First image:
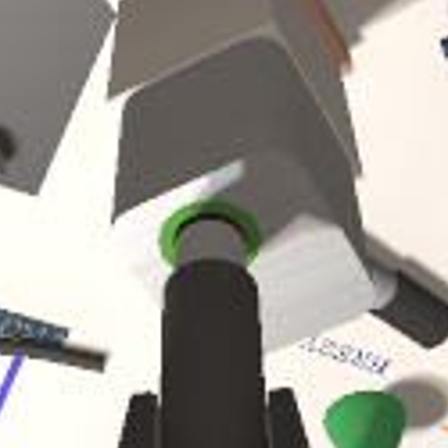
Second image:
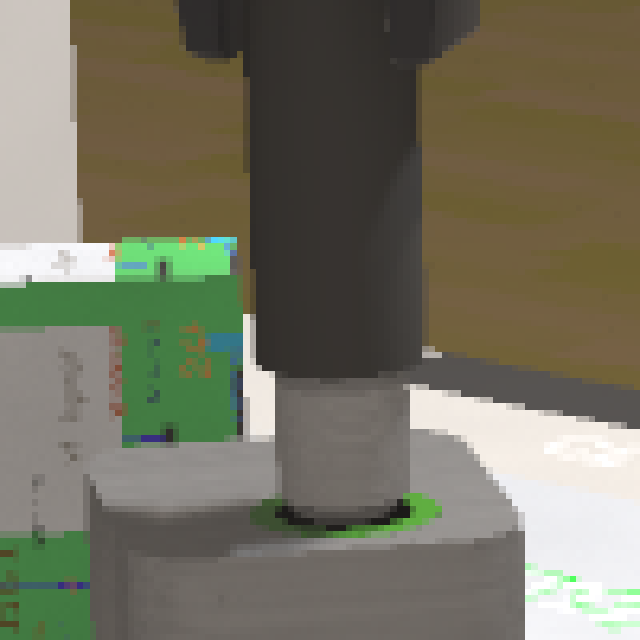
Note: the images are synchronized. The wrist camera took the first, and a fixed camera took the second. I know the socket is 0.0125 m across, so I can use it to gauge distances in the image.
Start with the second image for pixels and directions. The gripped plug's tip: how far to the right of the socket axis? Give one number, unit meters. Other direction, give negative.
0.0000

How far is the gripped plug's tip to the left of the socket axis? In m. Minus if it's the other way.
0.0000

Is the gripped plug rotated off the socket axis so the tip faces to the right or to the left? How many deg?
0 deg

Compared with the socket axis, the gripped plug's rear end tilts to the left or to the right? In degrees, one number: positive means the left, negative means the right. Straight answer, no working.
0
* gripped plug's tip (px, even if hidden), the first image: (209, 241)
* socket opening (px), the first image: (209, 241)
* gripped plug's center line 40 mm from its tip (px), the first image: (213, 412)
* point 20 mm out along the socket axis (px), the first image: (211, 319)
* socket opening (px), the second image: (344, 511)
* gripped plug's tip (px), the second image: (344, 510)
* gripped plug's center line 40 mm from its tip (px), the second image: (331, 71)
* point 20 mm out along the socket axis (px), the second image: (338, 294)
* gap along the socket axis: 0.0001 m
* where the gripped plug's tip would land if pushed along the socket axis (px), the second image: (344, 511)
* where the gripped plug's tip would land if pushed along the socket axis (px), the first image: (209, 241)
